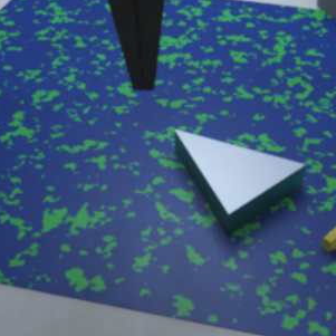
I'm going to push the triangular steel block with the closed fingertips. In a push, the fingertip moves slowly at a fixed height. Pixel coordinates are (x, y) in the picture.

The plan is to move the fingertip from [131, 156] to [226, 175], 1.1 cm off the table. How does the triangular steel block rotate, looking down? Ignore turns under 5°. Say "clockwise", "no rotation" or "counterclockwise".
clockwise
